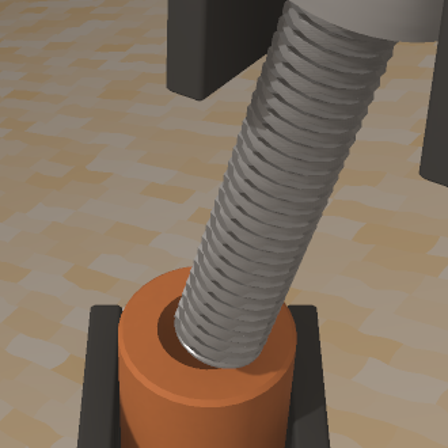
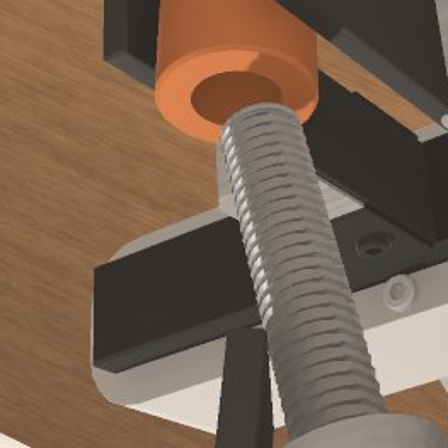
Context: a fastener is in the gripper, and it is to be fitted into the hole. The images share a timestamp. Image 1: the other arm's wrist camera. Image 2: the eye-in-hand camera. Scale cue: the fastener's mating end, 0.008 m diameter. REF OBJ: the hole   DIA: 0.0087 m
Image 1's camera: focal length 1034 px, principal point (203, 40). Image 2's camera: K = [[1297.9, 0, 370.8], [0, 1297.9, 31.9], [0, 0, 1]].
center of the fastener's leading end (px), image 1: (219, 331)
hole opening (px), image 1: (207, 328)
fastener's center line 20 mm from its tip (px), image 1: (289, 152)
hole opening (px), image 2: (237, 99)
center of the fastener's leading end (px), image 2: (260, 130)
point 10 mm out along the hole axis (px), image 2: (236, 188)
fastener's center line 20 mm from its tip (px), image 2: (305, 302)
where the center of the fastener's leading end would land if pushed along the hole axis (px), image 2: (260, 109)
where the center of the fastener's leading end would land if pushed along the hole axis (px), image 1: (217, 351)

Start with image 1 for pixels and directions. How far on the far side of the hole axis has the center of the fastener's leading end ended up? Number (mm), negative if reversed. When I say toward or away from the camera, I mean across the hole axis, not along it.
-2.4

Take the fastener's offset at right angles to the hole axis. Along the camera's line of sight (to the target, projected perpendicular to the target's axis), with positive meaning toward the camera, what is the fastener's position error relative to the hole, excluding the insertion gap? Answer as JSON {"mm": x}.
{"mm": 2.4}
